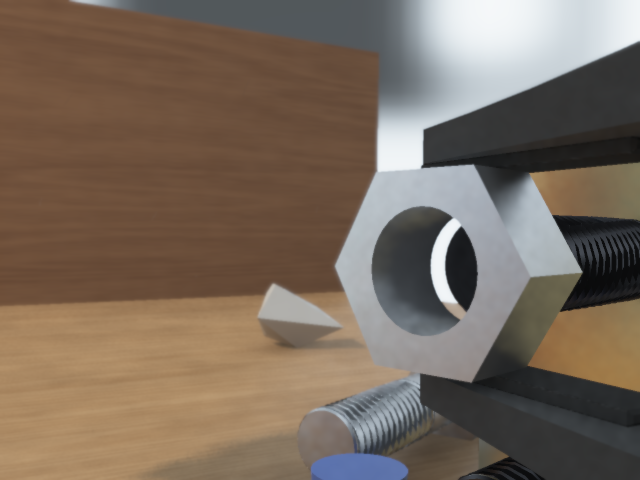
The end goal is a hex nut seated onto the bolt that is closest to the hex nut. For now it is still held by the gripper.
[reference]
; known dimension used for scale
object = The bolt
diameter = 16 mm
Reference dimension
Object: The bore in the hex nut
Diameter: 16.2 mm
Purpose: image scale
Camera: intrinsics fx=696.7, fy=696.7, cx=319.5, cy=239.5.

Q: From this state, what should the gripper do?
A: It's lined up and straight, so slide it straight on.
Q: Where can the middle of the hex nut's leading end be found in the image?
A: [479, 267]
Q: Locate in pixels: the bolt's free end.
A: [488, 267]
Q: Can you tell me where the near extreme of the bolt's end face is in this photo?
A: [535, 264]
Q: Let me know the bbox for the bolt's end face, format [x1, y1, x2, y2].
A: [445, 216, 535, 318]
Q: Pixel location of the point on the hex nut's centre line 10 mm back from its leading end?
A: [437, 269]
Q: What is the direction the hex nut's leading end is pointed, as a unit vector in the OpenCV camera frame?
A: [0.70, 0.00, 0.71]
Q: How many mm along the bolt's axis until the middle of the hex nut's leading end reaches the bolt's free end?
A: 2.4 mm
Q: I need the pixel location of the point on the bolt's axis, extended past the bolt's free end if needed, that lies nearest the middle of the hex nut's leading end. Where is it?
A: [479, 267]
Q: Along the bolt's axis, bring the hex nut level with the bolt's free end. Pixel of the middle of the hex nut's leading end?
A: [488, 267]
